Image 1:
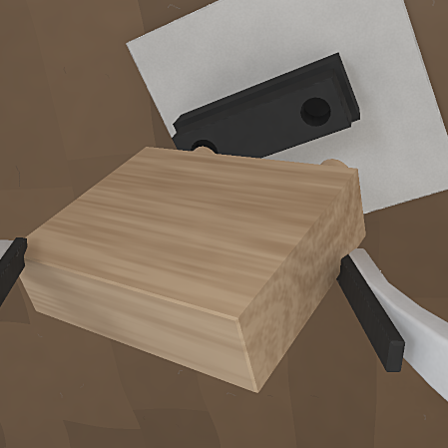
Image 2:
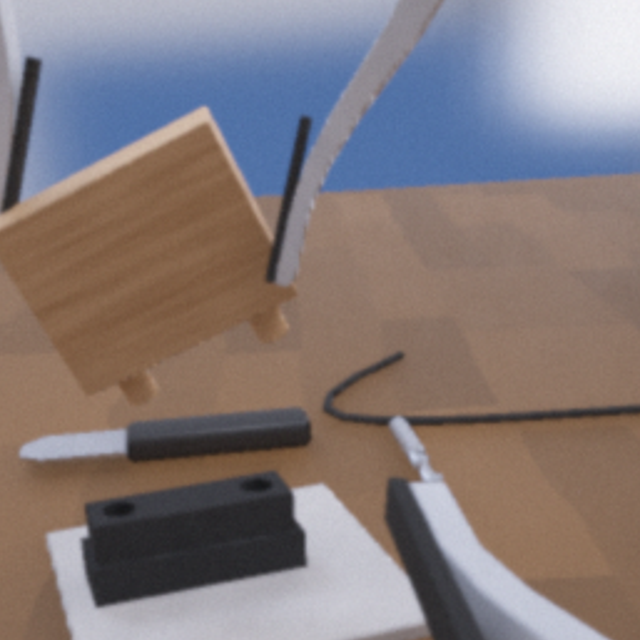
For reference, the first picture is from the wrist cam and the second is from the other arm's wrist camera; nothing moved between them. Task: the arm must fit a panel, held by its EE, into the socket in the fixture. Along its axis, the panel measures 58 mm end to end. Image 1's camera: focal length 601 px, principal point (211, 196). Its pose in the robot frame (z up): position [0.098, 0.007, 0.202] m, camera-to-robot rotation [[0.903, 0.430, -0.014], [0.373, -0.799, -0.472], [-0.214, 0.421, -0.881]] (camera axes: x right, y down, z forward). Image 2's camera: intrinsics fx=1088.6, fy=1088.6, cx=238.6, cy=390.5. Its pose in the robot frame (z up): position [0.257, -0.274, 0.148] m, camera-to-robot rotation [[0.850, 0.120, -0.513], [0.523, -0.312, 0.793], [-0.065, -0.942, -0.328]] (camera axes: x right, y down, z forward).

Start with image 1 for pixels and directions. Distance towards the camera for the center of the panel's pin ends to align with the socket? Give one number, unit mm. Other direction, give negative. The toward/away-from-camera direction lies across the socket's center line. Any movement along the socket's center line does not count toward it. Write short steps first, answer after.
Image 1: leading end at (267, 165), socket at (257, 133)
Image 2: leading end at (209, 366), socket at (188, 497)
Let g be the gap along the axis, d the offset away from image 1's camera, and s the offset to the right in image 1
s ≈ 5.9 mm
In image 1 it looks 6.5 mm out along the axis: 0.36 g + 0.93 d - 0.04 s = 6.5
In image 2 it looks 33.0 mm out along the axis: 0.91 g - 0.35 d - 0.22 s = 33.0
Solving: g = 35.2 mm, d = -6.4 mm
So: -6.4
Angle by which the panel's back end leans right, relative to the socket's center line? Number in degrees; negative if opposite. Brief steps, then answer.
Leading end at (267, 165)
50 mm back along its center line: (143, 288)
If it were straight, that would be at (230, 270)
The difference has a component of 75.9 px left
At about 5.29 px/mm, that's 75.9 / 5.29 = 14.3 mm
Its back end leans asin(14.3 / 50) = 17° that way, so its leading end points right
So: -17
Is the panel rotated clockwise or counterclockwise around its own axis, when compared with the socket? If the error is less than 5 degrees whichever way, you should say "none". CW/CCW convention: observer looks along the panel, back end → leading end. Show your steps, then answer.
Across its leading end, its midline runs from (264, 151) to (270, 179)
Matched to the socket, that would run from (261, 151) to (273, 179)
So it's rolled about 15° clockwise
So: clockwise
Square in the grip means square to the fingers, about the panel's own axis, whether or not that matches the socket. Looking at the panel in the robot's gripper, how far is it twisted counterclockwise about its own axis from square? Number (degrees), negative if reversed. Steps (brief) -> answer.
Across its leading end, its midline runs from (264, 151) to (270, 179)
Square in the fingers, that would run from (269, 152) to (265, 178)
So it's rolled about 19° counterclockwise
So: 19
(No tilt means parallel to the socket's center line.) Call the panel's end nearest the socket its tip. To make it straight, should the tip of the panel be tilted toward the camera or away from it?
The tip should be tilted 18° away from the camera.
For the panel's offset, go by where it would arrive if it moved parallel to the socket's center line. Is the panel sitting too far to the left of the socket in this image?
No
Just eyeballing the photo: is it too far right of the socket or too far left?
It's too far right.
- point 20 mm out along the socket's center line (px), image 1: (247, 156)
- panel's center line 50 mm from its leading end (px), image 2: (113, 199)
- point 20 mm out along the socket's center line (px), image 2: (182, 427)
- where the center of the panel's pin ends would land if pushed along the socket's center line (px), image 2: (218, 490)
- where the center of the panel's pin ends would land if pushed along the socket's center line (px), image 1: (282, 122)
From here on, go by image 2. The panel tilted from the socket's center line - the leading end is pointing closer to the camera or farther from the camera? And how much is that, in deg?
farther, 7 degrees
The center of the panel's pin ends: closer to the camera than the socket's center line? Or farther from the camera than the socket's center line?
farther
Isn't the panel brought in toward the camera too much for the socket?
No
